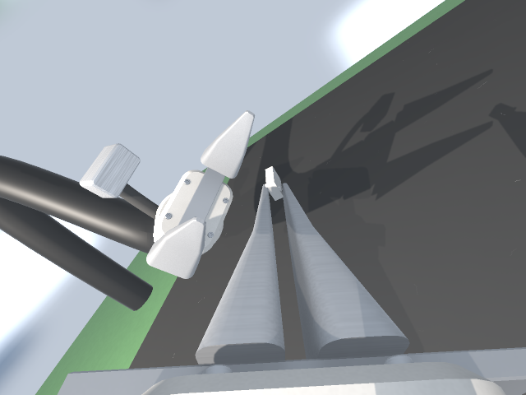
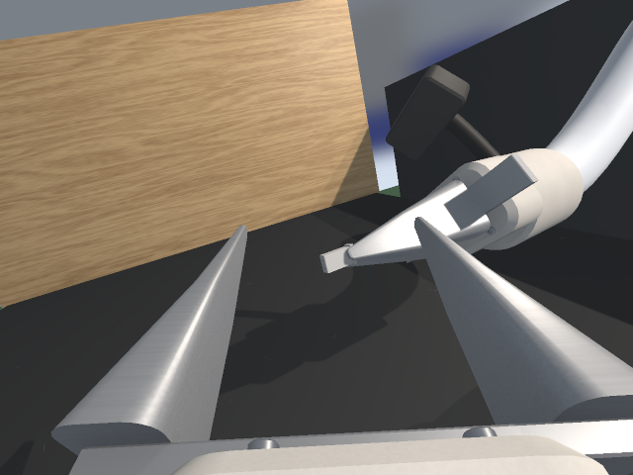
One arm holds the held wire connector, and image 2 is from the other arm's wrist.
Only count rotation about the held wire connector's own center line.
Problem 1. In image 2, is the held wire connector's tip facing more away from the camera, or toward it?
toward

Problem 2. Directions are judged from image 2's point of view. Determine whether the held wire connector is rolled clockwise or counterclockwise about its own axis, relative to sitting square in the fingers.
clockwise
